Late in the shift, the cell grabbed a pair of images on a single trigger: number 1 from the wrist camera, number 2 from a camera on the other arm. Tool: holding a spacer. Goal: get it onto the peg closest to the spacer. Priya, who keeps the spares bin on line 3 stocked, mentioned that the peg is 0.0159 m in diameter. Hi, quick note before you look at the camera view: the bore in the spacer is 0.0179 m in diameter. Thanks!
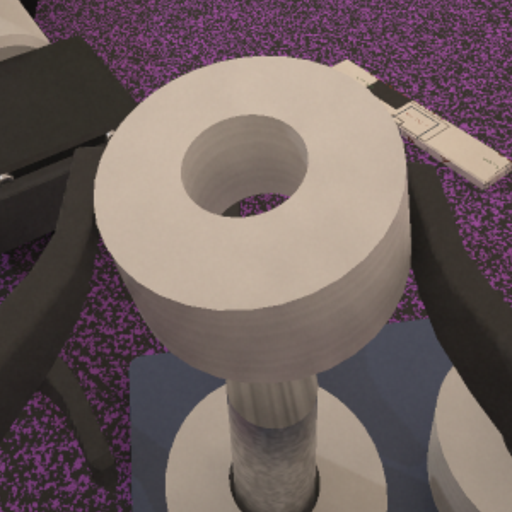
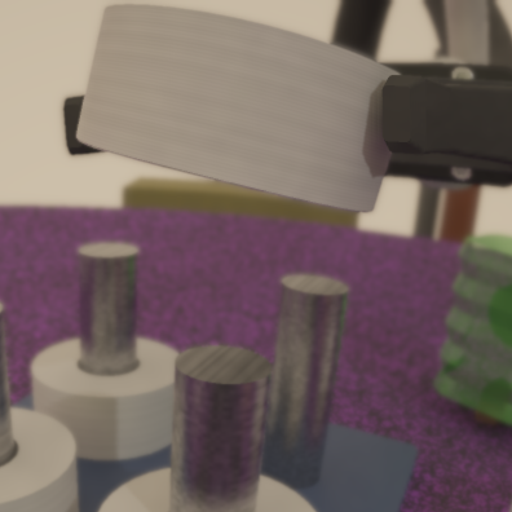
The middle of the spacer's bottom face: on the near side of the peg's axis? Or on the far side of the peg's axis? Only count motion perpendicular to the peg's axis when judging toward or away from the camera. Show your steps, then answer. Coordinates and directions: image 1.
Image 1: leading end at [265, 241], peg at [271, 382]
Image 2: leading end at [226, 168], peg at [223, 363]
Let g be the gap along the axis, d the offset away from image 1's camera, and s the offset to the right in image 1
s ≈ -0.4 mm
In image 1 it looks 19.4 mm out along the axis: 0.52 g + 0.86 d = 19.4
In image 2 it looks 28.0 mm out along the axis: 0.92 g - 0.34 d + 0.2 s = 28.0
Solving: g = 31.8 mm, d = 3.4 mm
Answer: Far side
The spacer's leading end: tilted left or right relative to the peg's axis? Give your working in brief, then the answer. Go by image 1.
Leading end at [265, 241]
10 mm back along its center line: [254, 201]
If it were straight, that would be at [263, 194]
The difference has a component of 9.5 px left
At about 6.87 px/mm, that's 9.5 / 6.87 = 1.4 mm
Its top leans asin(1.4 / 10) = 8° that way, so its leading end points right
Answer: Right
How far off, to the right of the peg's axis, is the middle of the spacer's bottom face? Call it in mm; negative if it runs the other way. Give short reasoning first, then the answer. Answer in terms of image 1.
Leading end at [265, 241], peg at [271, 382]
Gap along the axis ≈ 31.8 mm
Pushed straight on, it lands at [268, 363]
Its miss has a component of 2.0 px left
Scale that way ≈ 5.74 px/mm
Offset = 2.0 / 5.74 = 0.3 mm
Answer: -0.3
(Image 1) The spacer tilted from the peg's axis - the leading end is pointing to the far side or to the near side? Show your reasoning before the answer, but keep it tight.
Leading end at [265, 241]
10 mm back along its center line: [254, 201]
If it were straight, that would be at [263, 194]
The difference has a component of 6.2 px to the near side
At about 5.08 px/mm, that's 6.2 / 5.08 = 1.2 mm
Its top leans asin(1.2 / 10) = 7° that way, so its leading end points to the far side
Answer: Far side
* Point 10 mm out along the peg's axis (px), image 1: [270, 347]
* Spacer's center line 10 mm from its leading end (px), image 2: [243, 101]
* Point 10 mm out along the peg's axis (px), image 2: [227, 304]
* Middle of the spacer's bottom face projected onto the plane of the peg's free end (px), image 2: [213, 370]
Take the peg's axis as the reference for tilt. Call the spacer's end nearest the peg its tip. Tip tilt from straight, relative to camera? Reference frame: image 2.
2° toward the camera.
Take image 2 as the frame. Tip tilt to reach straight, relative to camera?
2° away from the camera.
